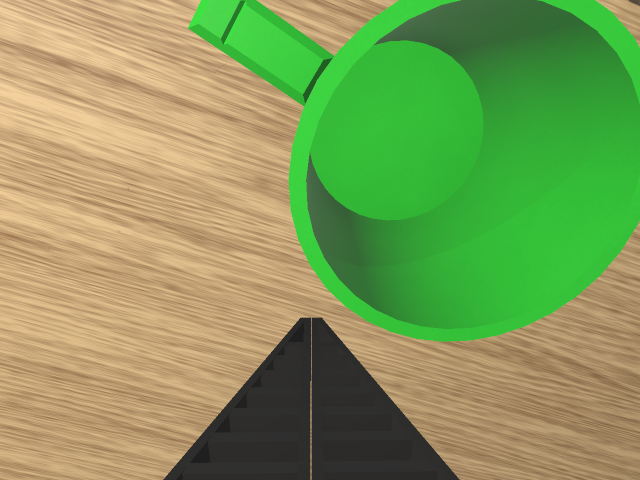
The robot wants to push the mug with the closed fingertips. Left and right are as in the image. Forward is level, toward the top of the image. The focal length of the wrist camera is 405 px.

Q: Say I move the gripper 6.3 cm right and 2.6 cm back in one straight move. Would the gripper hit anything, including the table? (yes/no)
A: no

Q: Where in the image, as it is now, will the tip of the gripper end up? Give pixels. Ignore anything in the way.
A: (520, 408)

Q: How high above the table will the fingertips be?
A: 6.8 cm
